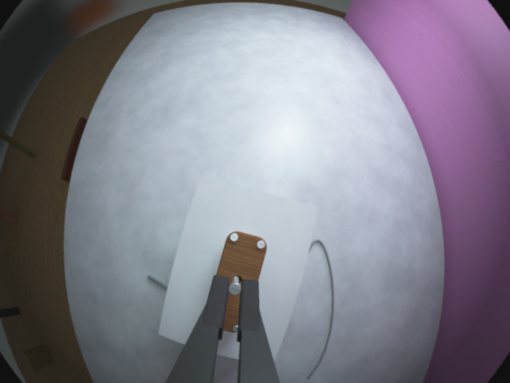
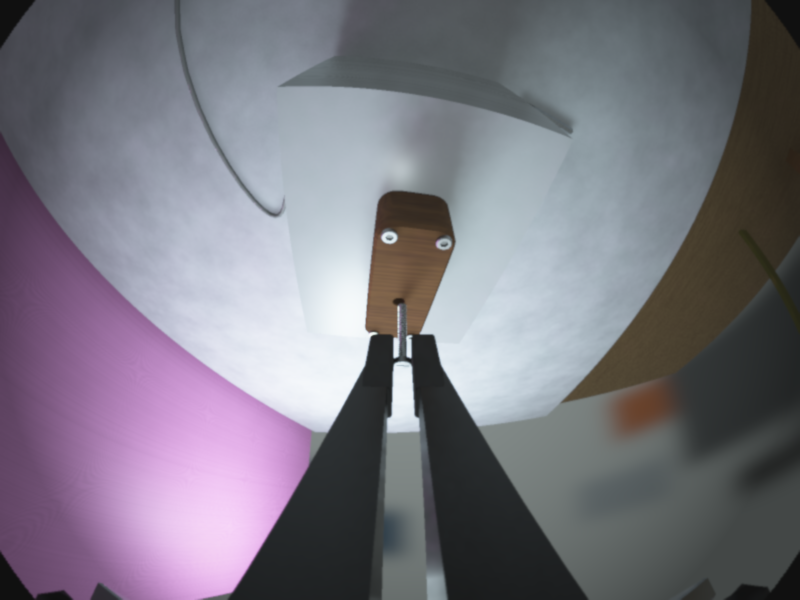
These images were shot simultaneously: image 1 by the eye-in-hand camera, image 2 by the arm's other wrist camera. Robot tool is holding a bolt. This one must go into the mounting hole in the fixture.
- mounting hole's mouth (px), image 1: (238, 279)
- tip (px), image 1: (235, 279)
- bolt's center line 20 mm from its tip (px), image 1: (235, 285)
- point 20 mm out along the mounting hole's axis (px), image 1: (237, 285)
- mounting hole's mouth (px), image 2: (398, 301)
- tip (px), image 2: (402, 305)
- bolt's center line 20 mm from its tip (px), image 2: (402, 343)
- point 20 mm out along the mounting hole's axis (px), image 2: (399, 339)
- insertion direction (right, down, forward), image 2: [0.00, -0.79, 0.61]
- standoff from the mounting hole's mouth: 1.6 mm
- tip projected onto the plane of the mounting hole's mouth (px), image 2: (402, 302)
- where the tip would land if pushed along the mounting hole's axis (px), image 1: (236, 278)
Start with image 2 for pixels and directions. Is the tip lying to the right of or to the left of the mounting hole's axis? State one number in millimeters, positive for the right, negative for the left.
1.5
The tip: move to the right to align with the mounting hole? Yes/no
no
